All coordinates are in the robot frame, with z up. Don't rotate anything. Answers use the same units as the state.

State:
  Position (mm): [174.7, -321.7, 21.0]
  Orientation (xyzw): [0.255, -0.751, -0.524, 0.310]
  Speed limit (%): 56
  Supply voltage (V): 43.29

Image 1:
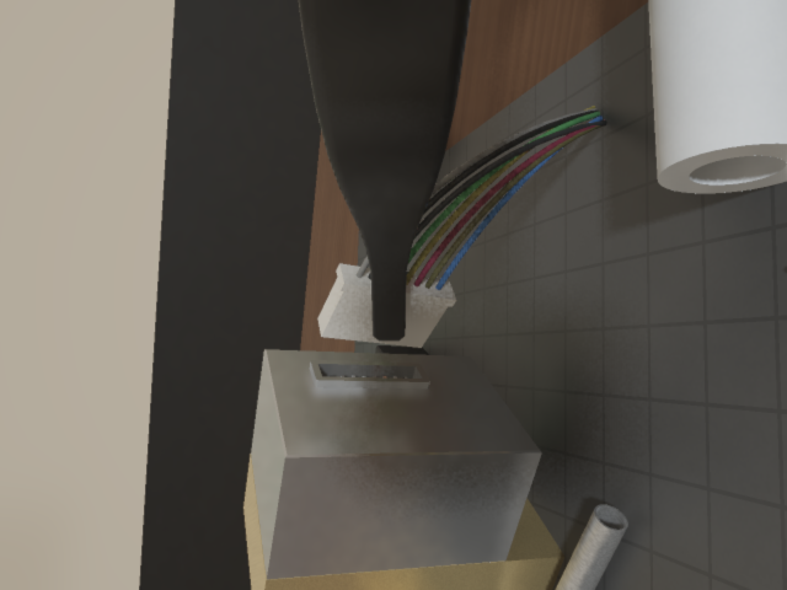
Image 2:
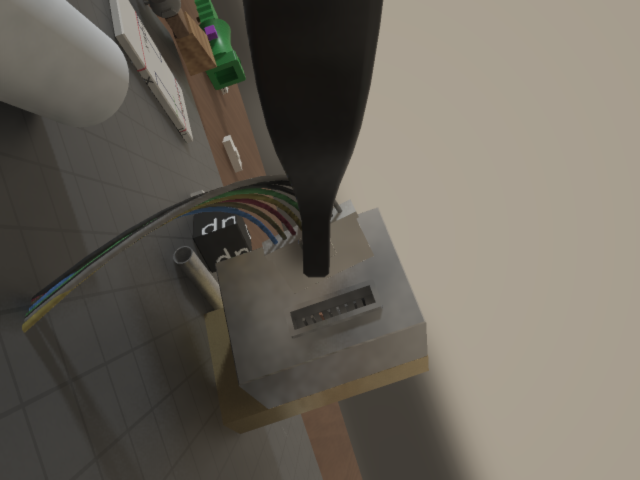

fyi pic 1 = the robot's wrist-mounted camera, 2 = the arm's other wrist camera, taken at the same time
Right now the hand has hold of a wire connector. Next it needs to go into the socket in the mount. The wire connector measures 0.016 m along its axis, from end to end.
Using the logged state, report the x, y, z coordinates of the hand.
[174.7, -321.7, 21.0]
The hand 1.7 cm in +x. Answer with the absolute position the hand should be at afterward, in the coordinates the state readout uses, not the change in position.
[191.7, -321.7, 21.0]
